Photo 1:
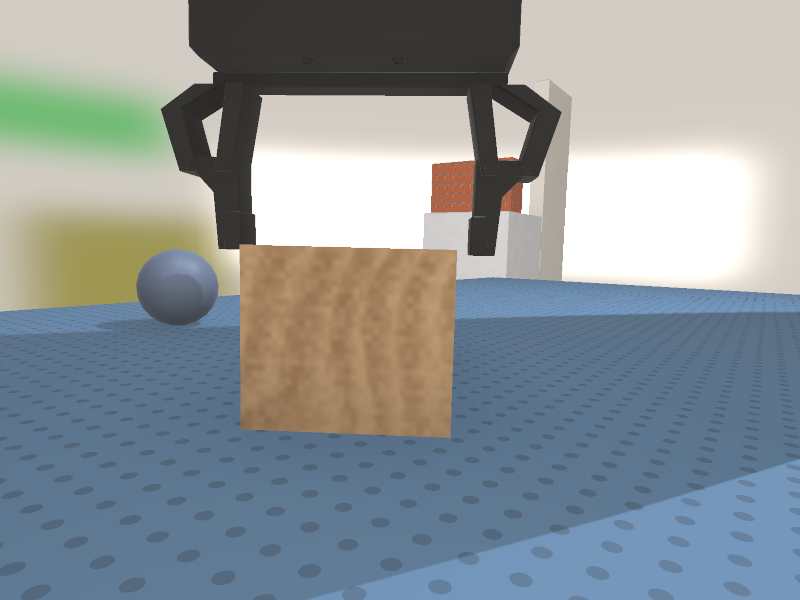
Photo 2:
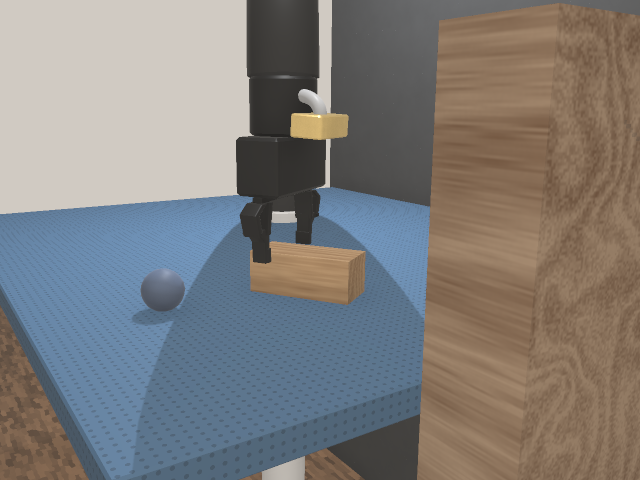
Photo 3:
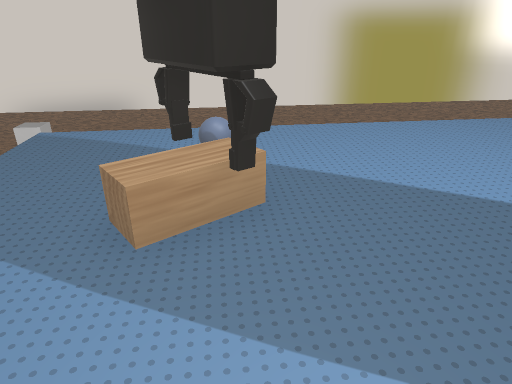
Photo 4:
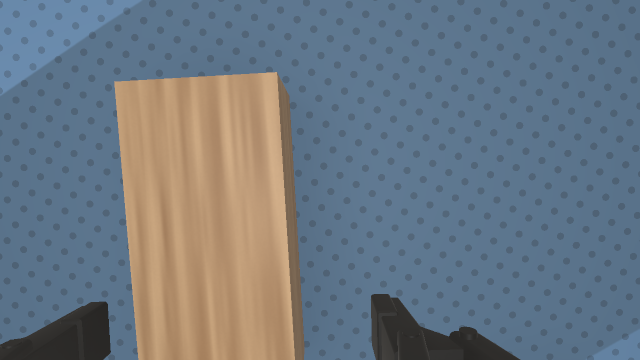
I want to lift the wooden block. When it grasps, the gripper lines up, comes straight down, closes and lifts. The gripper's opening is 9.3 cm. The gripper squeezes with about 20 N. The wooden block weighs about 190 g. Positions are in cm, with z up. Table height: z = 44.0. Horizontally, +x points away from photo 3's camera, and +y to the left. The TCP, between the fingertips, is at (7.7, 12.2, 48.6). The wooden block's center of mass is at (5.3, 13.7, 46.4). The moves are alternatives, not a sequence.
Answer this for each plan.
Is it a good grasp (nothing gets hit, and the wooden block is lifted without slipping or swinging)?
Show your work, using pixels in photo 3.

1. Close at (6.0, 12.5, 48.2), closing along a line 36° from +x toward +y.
Open fingertips: (178, 148) and (233, 179)
Their height above the table: 4.2 cm
Way in: clear.
The fingers overlap it by 0.6 cm from their tips.
Width at the pads: 5.5 cm
Once gripped, the pads press on it head-on.
Weight: about 190 g
Center of mass: (189, 185), 1.4 cm horizontally from the middle of where it's gripped
The pads can hold that.
Answer: Yes

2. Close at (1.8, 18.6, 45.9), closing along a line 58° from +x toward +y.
Open fingertips: (78, 196) and (161, 226)
Their height above the table: 1.9 cm
Way in: clear.
The fingers overlap it by 3.0 cm from their tips.
They meet a corner or a slope.
That's too steep for friction to hold.
Answer: No
